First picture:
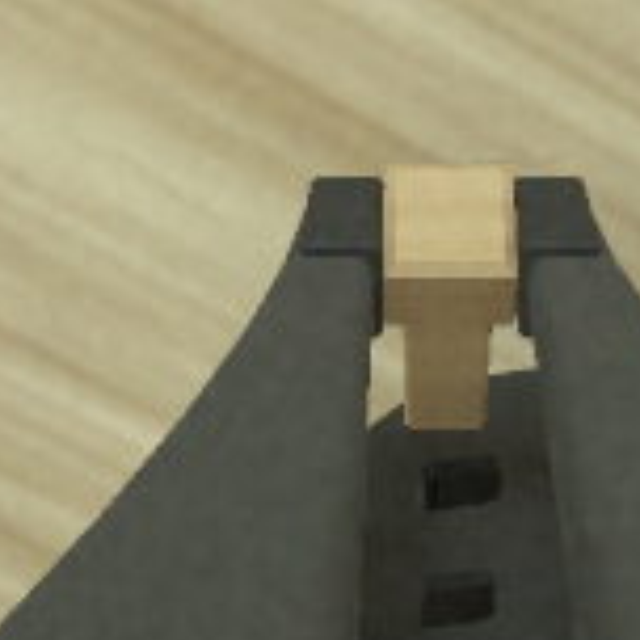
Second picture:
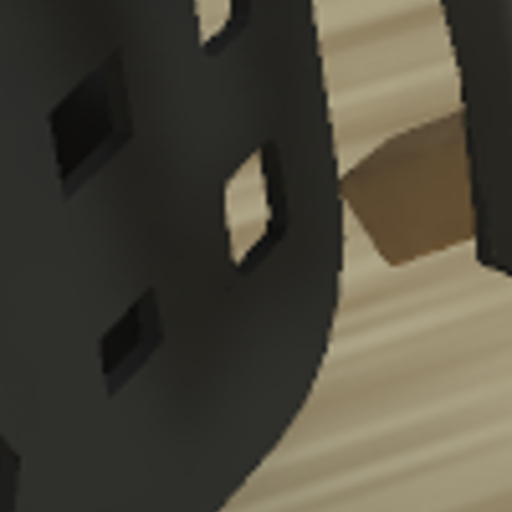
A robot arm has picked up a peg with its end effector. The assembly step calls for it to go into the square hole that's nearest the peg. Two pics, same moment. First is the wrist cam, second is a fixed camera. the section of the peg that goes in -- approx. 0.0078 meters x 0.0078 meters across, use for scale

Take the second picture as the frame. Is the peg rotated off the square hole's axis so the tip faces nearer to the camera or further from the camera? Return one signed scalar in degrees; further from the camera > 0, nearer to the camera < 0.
27
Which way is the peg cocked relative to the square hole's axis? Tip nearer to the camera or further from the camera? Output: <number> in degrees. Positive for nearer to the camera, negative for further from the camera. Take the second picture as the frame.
-27
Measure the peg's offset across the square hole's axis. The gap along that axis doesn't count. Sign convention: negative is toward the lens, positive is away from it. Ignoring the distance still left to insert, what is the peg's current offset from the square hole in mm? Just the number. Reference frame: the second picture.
-2.2
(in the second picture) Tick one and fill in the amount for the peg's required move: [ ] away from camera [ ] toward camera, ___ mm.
Away from camera, 2.2 mm
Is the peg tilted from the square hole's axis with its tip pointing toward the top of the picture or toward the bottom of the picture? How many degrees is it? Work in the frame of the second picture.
18° down
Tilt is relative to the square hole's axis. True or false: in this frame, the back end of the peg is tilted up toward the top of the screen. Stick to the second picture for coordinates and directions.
True
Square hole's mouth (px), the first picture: (459, 481)
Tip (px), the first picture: (444, 393)
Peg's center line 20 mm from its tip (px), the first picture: (447, 282)
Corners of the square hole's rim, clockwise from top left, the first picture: (421, 463), (500, 451), (500, 501), (417, 513)
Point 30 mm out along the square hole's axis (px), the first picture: (400, 216)
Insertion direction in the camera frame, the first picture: [0.20, 0.93, 0.32]
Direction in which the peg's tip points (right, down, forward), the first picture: [0.00, 0.66, 0.75]
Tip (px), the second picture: (395, 200)
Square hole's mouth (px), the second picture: (257, 208)
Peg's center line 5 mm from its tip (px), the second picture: (439, 184)
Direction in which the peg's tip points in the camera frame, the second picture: [-0.74, 0.25, 0.63]
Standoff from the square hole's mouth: 1.21 cm
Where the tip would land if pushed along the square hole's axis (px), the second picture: (246, 182)
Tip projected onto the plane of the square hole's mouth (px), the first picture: (467, 497)
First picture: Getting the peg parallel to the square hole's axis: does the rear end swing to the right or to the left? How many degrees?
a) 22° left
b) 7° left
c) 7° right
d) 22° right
b
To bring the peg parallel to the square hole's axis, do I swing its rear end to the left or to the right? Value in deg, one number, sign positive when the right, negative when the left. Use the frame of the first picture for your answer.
-7
